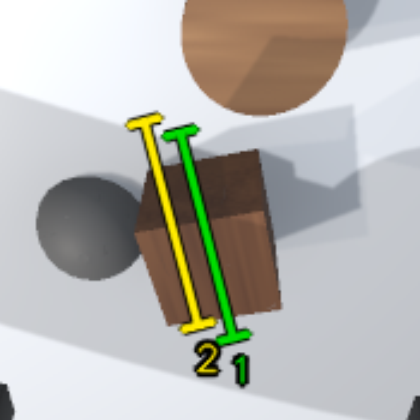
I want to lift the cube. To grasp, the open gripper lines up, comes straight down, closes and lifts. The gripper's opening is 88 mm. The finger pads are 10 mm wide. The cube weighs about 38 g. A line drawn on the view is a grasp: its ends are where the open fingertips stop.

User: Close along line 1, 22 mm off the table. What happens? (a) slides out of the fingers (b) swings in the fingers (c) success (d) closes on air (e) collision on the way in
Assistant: c
